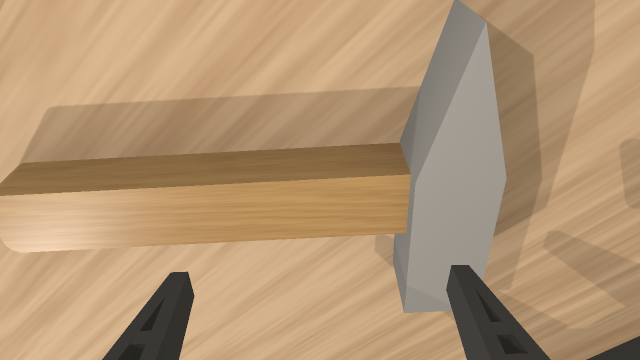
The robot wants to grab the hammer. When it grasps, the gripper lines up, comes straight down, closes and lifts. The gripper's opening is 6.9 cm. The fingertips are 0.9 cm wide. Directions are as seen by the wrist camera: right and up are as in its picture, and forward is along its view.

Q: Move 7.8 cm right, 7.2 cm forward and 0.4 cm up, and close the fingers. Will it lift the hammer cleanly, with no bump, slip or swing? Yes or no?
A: No
